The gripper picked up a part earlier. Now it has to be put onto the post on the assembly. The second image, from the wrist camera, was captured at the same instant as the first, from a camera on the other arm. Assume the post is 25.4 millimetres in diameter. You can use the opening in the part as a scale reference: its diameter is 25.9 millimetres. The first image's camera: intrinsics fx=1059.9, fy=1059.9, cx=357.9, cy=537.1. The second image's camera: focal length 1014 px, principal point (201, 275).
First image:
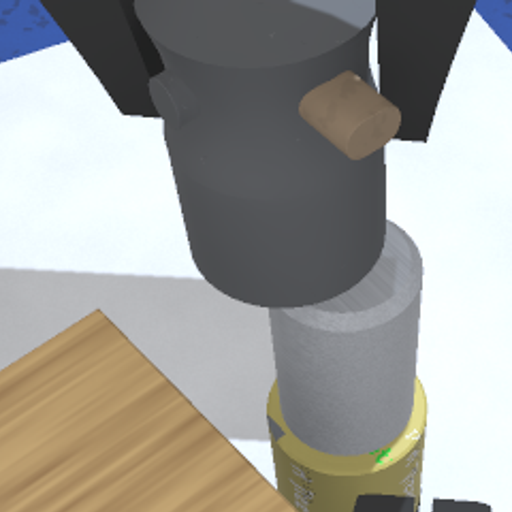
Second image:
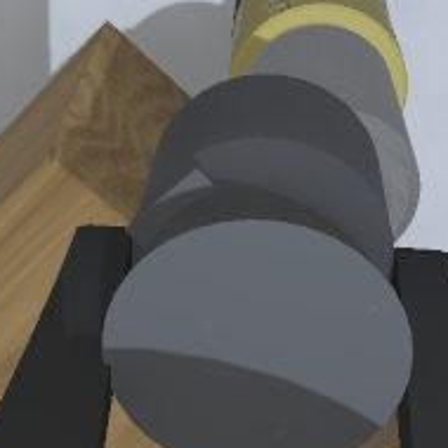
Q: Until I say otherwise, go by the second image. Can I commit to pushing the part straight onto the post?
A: Not yet. Shift the part 8.7 mm right and 4.0 mm away from the camera. Then push it straight on.
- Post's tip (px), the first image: (343, 259)
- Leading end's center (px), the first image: (287, 234)
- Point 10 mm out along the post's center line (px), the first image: (342, 213)
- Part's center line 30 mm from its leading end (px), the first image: (268, 68)
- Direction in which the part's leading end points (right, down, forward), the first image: [0.03, 0.48, 0.87]
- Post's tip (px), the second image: (329, 199)
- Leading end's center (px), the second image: (265, 182)
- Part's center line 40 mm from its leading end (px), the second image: (256, 347)
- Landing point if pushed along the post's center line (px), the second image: (265, 177)
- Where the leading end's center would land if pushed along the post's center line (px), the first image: (288, 241)
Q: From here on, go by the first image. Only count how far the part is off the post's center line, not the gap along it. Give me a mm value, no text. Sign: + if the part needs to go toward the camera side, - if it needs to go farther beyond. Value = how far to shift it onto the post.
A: 4.3
